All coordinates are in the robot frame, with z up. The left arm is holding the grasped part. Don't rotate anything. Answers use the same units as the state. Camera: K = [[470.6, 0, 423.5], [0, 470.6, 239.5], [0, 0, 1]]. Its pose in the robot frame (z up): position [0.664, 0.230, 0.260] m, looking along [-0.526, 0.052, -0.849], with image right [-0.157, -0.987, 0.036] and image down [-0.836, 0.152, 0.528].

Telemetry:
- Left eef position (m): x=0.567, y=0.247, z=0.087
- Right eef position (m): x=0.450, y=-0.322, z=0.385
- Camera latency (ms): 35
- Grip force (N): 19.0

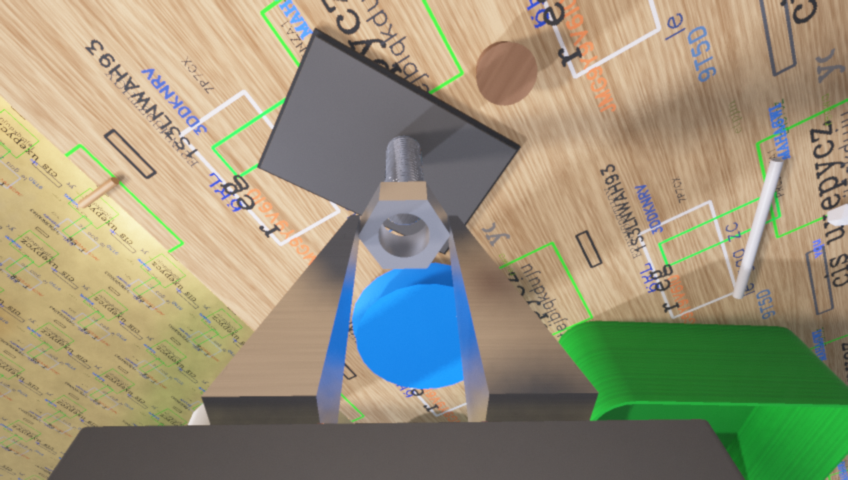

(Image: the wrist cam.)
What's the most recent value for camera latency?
35 ms
